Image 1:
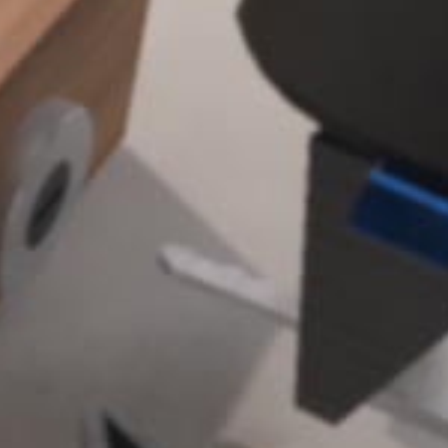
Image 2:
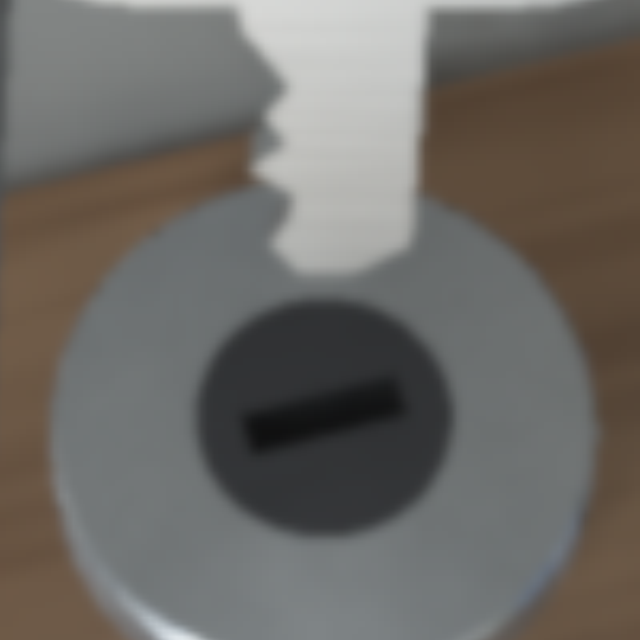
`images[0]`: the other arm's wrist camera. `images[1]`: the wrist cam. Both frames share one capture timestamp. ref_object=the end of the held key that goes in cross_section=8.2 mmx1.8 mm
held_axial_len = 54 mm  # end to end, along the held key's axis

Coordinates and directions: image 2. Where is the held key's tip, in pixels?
[326, 256]

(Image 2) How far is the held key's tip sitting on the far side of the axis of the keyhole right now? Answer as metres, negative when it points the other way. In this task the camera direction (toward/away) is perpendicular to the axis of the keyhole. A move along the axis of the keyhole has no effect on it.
+0.0001

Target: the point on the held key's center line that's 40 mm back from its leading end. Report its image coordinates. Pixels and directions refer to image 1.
[427, 365]

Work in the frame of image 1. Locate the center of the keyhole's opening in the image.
[48, 205]

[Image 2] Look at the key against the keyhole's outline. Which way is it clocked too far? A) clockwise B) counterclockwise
A

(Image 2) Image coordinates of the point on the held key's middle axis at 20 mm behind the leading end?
[329, 49]

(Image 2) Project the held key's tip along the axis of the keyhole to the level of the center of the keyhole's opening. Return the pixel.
[323, 413]

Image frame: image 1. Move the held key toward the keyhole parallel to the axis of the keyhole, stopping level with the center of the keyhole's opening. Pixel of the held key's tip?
[48, 205]

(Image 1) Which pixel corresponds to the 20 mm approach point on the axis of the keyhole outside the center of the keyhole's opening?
[170, 256]

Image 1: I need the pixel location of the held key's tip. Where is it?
[161, 253]

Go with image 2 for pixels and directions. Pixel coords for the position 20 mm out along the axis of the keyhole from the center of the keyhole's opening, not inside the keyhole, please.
[327, 244]

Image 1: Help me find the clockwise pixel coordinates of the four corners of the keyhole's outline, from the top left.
[62, 181], [60, 194], [33, 229], [35, 216]

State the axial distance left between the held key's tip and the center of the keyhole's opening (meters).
0.0185 m

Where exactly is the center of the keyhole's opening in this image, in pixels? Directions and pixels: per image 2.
[324, 415]
